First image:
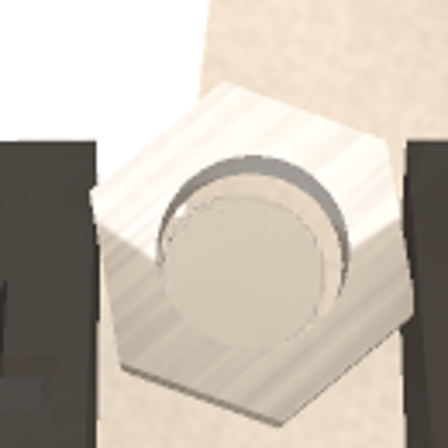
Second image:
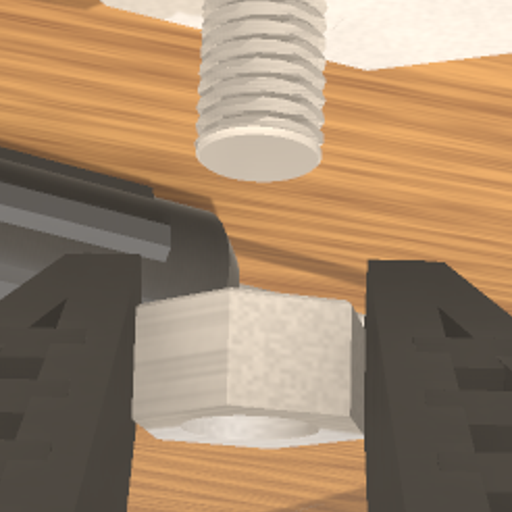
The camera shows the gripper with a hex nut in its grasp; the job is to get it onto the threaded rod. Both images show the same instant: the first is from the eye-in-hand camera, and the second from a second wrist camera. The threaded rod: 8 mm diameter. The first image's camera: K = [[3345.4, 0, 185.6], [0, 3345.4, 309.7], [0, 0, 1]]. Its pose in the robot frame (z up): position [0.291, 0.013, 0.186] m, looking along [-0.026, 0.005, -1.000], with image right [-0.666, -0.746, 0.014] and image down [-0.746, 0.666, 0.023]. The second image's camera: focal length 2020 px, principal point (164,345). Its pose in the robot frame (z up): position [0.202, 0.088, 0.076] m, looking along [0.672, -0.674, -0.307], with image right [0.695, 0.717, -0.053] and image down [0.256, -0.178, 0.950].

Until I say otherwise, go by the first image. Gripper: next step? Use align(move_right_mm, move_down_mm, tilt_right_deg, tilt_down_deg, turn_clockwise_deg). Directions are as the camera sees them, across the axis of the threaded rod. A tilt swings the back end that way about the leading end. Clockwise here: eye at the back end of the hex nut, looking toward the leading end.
align(0.0, 0.6, 1, 6, 0)
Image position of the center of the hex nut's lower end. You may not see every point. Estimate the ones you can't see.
(250,265)
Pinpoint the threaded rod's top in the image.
(243,277)
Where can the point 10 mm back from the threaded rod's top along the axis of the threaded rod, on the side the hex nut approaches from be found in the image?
(250,279)
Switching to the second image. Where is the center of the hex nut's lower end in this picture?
(252,316)
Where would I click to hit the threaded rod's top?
(258,158)
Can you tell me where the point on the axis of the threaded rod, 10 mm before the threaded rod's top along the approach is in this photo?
(252,313)
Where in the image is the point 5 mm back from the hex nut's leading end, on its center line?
(250,398)
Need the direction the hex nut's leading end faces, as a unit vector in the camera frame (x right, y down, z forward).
[0.03, -0.98, 0.21]
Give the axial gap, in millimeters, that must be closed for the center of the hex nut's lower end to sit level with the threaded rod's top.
9.9 mm
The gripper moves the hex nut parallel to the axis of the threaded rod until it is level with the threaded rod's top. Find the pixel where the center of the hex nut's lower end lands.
(259,162)
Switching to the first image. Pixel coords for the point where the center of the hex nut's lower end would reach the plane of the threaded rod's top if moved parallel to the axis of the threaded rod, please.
(243,263)
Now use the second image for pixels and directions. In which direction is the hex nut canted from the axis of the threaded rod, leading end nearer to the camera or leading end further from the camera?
Nearer
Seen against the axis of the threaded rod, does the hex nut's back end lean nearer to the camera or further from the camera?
Further
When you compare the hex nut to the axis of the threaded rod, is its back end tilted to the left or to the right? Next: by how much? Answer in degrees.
1° right
